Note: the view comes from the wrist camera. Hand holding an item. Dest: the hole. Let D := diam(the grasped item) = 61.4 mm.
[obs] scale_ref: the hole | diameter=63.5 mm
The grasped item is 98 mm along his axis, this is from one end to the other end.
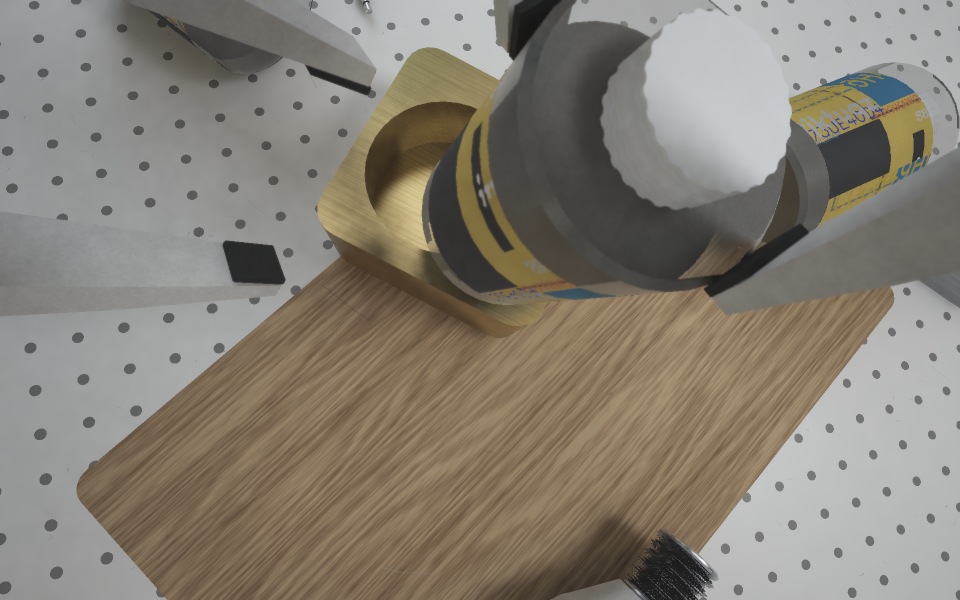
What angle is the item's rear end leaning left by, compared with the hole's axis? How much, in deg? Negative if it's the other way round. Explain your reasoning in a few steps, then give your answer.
Lower end at (504,219)
50 mm back along its center line: (574,181)
If it were straight, that would be at (538,153)
The difference has a component of 42.9 px right
At about 3.84 px/mm, that's 42.9 / 3.84 = 11.2 mm
Its rear end leans asin(11.2 / 50) = 13° that way, so its lower end points left
Answer: -13
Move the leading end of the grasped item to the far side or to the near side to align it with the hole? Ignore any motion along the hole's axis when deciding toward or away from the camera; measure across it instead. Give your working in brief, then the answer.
Lower end at (504,219), hole at (447,175)
Gap along the axis ≈ 14.0 mm
Pushed straight in, it lands at (498,232)
Its miss has a component of 39.7 px to the near side
Scale that way ≈ 2.41 px/mm
Offset = 39.7 / 2.41 = 16.5 mm
Answer: Far side
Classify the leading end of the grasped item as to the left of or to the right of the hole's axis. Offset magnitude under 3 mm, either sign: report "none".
Right
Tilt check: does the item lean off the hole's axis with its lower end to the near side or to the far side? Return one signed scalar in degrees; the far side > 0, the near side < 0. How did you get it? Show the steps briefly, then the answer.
Lower end at (504,219)
50 mm back along its center line: (574,181)
If it were straight, that would be at (538,153)
The difference has a component of 13.9 px to the near side
At about 3.53 px/mm, that's 13.9 / 3.53 = 3.9 mm
Its rear end leans asin(3.9 / 50) = 4° that way, so its lower end points to the far side
Answer: 4
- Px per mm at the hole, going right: 2.6
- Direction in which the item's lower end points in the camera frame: [-0.31, 0.04, 0.95]
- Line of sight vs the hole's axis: 25 degrees
